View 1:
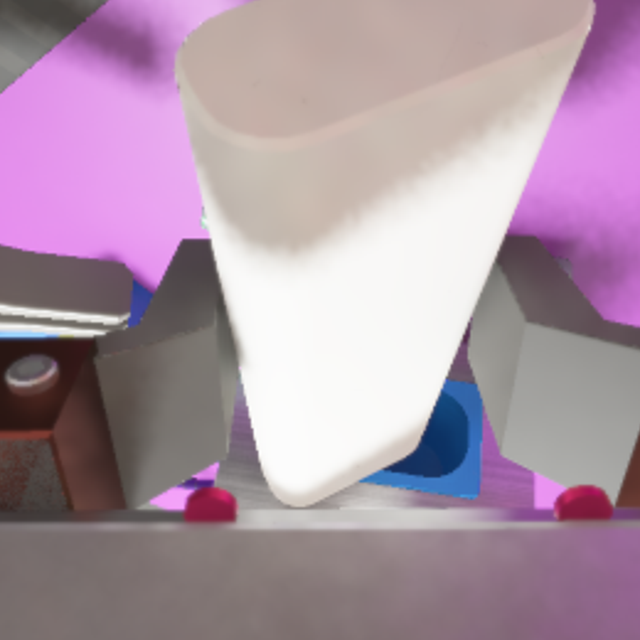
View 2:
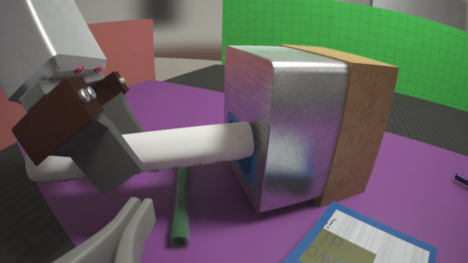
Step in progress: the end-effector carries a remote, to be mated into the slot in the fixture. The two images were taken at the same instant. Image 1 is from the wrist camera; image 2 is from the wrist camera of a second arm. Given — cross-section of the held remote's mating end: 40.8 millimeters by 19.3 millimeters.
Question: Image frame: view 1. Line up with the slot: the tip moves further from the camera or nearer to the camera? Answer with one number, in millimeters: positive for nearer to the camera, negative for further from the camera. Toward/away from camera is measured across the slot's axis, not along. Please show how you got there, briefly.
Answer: View 1: tip at (341, 446), slot at (378, 423)
View 2: tip at (242, 142), slot at (238, 146)
Let g be the gap along the axis, d the offset away from view 1's camera, and s the offset to the right in view 1
s ≈ -8.2 mm
In view 1 it looks -7.6 mm out along the axis: 0.35 g + 0.93 d + 0.06 s = -7.6
In view 2 it looks -2.7 mm out along the axis: 0.96 g + 0.16 d + 0.24 s = -2.7
Solving: g = 0.5 mm, d = -7.8 mm
=> -7.8
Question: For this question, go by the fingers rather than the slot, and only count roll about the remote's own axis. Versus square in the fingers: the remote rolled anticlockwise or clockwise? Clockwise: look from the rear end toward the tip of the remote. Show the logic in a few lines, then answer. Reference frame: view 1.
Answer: Across its tip, its midline runs from (270, 481) to (409, 412)
Square in the fingers, that would run from (262, 446) to (420, 445)
So it's rolled about 26° anticlockwise
=> Anticlockwise
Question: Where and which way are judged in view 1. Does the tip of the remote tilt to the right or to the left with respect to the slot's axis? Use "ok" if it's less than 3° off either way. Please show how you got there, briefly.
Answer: Tip at (341, 446)
50 mm back along its center line: (351, 359)
If it were straight, that would be at (351, 359)
The difference has a component of 0.0 px to the right
At about 5.41 px/mm, that's 0.0 / 5.41 = 0.0 mm
Its rear end leans asin(0.0 / 50) = 0° that way
=> ok
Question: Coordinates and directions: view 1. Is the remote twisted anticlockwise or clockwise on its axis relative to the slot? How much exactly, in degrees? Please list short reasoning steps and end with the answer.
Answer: Across its tip, its midline runs from (270, 481) to (409, 412)
Matched to the slot, that would run from (263, 434) to (420, 458)
So it's rolled about 36° anticlockwise
=> Anticlockwise, 36°
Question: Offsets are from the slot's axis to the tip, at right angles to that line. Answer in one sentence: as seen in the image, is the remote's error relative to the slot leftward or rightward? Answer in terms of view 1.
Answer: Its error is leftward.
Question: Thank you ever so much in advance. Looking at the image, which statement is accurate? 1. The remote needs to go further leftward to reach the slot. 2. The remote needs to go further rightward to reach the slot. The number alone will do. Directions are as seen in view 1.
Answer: 2
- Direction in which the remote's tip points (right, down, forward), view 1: [0.03, 0.50, 0.87]
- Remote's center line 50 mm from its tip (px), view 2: (157, 152)
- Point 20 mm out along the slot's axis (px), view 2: (207, 150)
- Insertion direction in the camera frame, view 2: [0.95, -0.11, 0.28]
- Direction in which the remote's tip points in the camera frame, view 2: [0.95, -0.11, 0.28]
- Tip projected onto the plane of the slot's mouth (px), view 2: (243, 141)
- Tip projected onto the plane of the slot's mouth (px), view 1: (341, 446)
